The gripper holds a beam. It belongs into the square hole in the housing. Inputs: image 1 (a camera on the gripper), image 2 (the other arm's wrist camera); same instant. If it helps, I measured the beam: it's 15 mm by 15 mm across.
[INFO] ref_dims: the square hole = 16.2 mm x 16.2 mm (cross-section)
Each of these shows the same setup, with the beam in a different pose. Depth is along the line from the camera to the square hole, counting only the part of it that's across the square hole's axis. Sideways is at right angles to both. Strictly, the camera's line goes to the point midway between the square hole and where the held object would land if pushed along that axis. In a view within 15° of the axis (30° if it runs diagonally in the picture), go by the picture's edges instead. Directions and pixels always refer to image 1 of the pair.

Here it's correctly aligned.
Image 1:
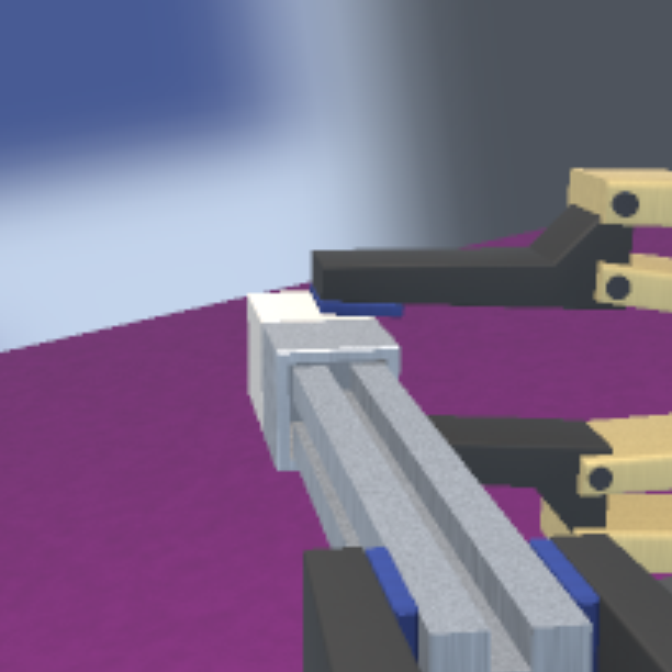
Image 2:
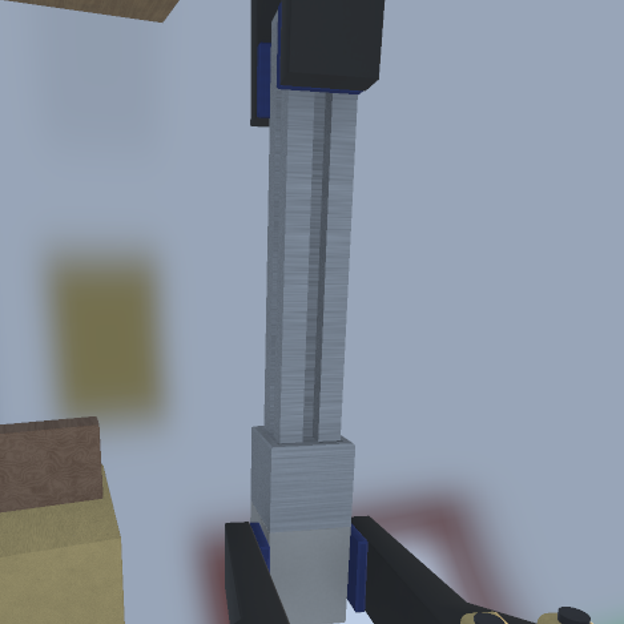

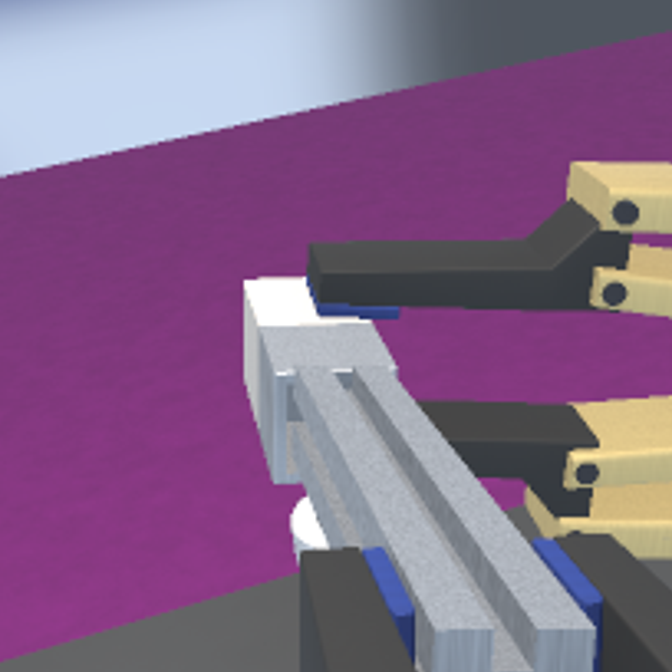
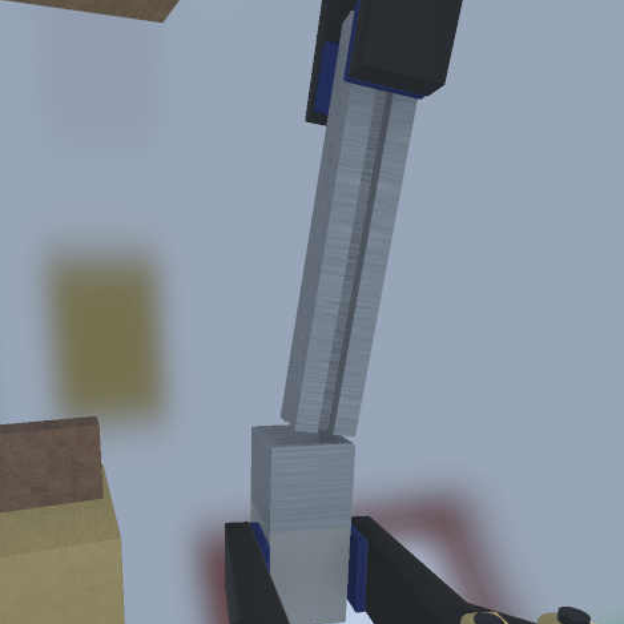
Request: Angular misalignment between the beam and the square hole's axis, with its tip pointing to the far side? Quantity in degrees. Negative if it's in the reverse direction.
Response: 8

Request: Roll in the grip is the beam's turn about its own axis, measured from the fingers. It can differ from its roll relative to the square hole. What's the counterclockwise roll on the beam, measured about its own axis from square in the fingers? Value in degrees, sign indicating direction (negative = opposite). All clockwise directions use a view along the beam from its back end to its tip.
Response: -3

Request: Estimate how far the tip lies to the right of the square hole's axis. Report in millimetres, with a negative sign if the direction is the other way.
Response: 2

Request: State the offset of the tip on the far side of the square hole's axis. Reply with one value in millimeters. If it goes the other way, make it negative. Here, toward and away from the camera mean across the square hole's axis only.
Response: -4

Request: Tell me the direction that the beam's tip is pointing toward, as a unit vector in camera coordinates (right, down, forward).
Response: [-0.10, -0.17, 0.98]

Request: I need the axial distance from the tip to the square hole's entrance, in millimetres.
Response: 2 mm
